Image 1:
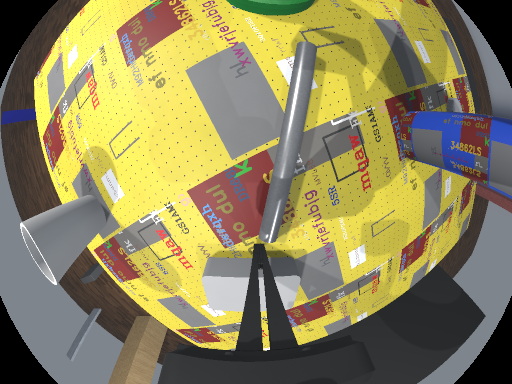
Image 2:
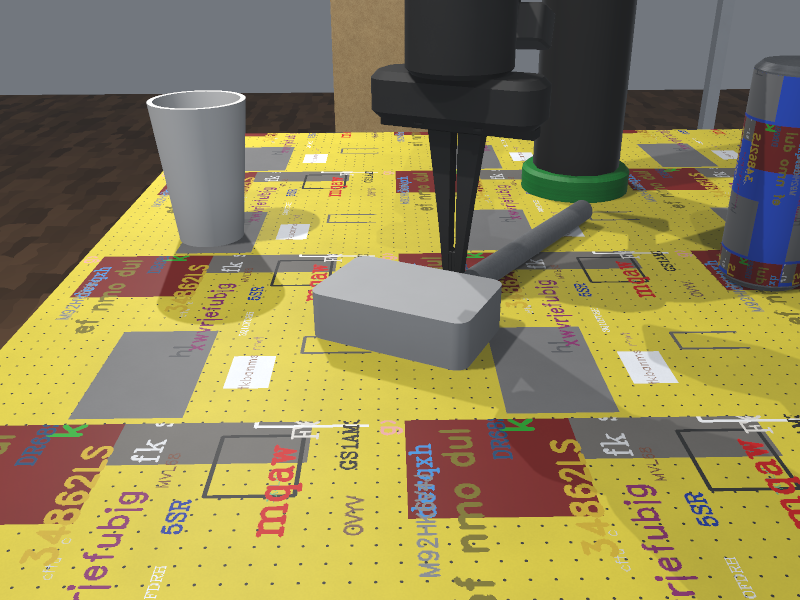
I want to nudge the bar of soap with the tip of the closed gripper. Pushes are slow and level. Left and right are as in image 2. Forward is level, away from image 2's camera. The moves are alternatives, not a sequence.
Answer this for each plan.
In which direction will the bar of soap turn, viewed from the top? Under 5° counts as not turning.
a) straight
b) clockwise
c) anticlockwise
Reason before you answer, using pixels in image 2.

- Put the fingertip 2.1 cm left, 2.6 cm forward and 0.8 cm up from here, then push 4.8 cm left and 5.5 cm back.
Center of mass: (407, 308)
Path: (417, 263) to (333, 301)
Looking along the push, its line passes 3.9 cm right of the center of mass.
Pushing on the right turns it counterclockwise.
Answer: c

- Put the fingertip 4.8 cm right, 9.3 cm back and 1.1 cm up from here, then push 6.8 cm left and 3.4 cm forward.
Center of mass: (407, 308)
Path: (562, 351) to (421, 320)
Looking along the push, its line passes 1.4 cm left of the center of mass.
Pushing on the left turns it clockwise.
Answer: b

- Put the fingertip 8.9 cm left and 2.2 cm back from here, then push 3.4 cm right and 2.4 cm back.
Center of mass: (407, 308)
Path: (301, 309) to (358, 328)
Looking along the push, its line passes 2.1 cm right of the center of mass.
Pushing on the right turns it counterclockwise.
Answer: c

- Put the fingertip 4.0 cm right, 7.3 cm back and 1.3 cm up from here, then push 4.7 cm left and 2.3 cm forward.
Center of mass: (407, 308)
Path: (540, 328) to (446, 309)
The line of the push goes through the center of mass.
That leaves almost no lever to turn it.
Answer: a

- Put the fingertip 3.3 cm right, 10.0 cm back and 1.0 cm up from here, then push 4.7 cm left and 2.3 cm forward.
Center of mass: (407, 308)
Path: (534, 360) to (434, 338)
Looking along the push, its line passes 2.7 cm left of the center of mass.
Pushing on the left turns it clockwise.
Answer: b
